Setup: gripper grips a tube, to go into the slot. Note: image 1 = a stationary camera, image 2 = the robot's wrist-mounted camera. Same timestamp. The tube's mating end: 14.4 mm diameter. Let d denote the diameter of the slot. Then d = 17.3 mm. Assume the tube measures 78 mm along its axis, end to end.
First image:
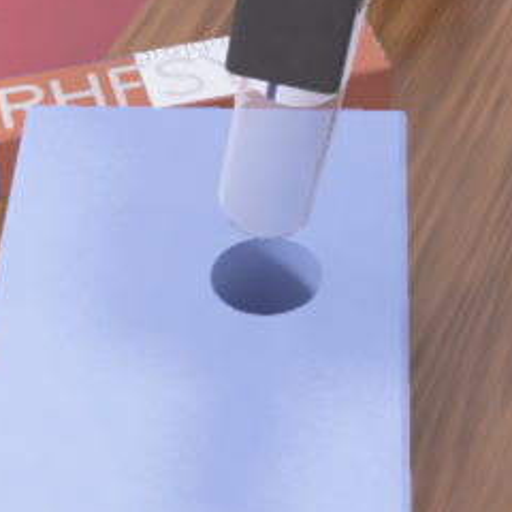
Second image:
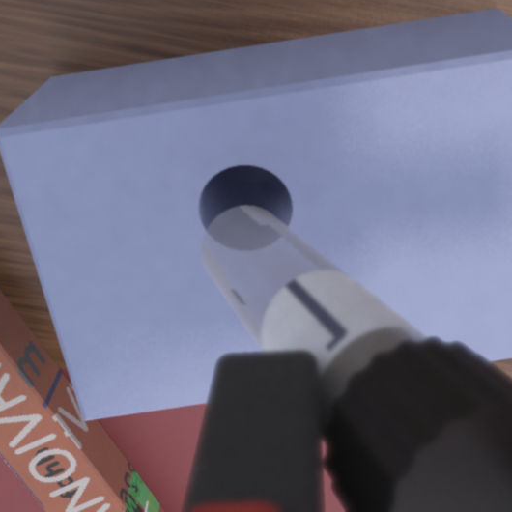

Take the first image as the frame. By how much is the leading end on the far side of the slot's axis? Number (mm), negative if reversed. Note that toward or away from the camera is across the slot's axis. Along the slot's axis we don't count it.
-0.3
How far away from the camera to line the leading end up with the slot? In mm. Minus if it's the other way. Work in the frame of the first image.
0.3
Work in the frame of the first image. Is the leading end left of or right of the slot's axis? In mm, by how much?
right, 0.1 mm
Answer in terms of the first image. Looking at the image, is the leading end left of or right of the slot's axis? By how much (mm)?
right, 0.1 mm
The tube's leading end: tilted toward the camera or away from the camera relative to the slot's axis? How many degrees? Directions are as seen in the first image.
away, 19.0°
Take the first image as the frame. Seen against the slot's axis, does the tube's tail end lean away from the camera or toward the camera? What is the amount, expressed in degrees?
toward, 19.0°
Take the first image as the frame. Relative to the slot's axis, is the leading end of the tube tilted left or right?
left
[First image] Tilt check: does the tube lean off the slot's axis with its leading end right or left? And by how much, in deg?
left, 6.8°
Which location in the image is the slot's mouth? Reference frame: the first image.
(266, 275)
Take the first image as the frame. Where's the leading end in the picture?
(266, 200)
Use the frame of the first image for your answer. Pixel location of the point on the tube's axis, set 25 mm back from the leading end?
(285, 113)
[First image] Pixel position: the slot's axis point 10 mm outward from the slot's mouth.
(265, 227)
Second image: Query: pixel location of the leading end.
(242, 246)
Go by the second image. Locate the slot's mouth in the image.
(245, 208)
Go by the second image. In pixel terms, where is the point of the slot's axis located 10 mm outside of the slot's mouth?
(243, 232)
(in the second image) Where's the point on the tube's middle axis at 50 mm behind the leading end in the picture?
(354, 365)
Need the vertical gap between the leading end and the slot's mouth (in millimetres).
15.8 mm
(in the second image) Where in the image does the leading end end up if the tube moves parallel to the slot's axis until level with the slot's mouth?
(247, 207)
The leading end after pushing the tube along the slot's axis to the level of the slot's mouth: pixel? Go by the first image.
(267, 277)
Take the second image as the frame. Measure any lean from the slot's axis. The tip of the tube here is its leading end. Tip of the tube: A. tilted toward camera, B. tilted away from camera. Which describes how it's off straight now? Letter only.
B
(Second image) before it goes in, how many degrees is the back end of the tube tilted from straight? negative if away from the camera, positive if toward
+13.1°
